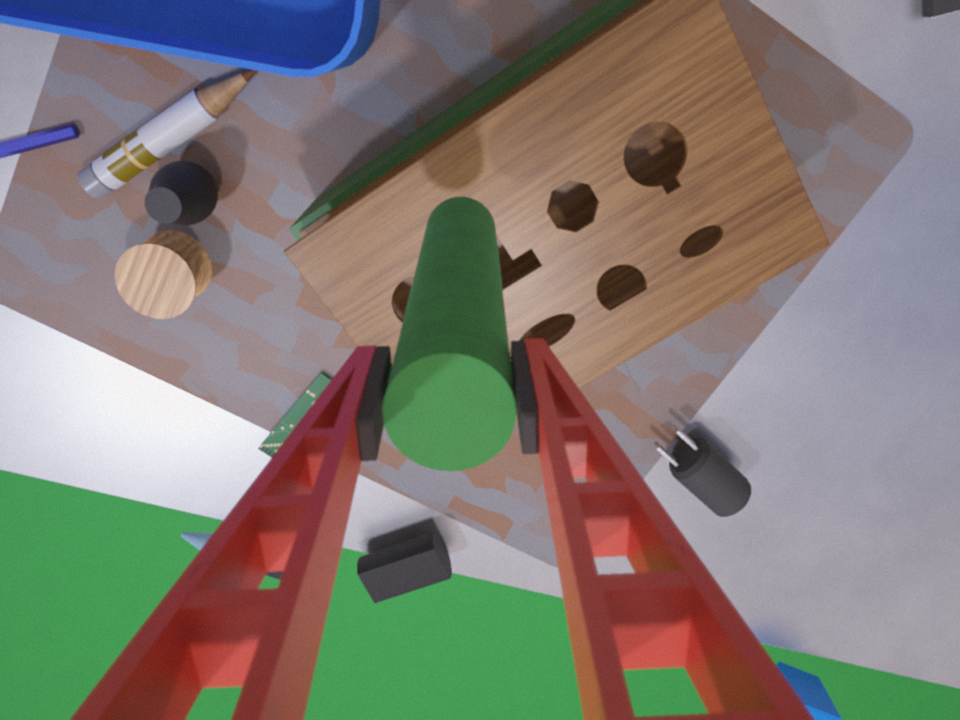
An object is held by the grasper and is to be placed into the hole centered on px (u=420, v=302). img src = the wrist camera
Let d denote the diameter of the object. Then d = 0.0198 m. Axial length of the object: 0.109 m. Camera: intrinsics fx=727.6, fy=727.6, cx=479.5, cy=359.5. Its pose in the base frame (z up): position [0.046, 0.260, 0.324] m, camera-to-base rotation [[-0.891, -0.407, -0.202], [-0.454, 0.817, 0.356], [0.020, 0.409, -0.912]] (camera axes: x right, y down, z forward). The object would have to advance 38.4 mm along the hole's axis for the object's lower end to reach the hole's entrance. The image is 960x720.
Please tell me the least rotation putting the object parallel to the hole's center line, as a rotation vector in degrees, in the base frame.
[0, -1, 0]
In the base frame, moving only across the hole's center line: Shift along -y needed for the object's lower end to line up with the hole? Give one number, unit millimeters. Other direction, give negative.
-38
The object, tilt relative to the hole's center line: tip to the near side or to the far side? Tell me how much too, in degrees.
0°
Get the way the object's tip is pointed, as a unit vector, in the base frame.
[-0.01, -0.01, -1.00]
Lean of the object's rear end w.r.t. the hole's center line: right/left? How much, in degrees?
Left, 1°
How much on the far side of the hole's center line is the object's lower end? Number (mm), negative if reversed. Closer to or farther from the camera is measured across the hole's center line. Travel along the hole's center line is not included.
-37
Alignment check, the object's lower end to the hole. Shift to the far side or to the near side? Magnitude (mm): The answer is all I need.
Far side, 37 mm
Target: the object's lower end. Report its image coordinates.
(461, 231)
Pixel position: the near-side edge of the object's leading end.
(465, 196)
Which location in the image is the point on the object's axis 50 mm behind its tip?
(457, 287)
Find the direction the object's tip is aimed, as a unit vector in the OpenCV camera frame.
[-0.01, -0.41, 0.91]
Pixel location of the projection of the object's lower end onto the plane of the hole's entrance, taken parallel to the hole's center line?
(461, 202)
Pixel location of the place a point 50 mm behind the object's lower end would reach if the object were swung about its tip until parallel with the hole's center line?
(460, 287)
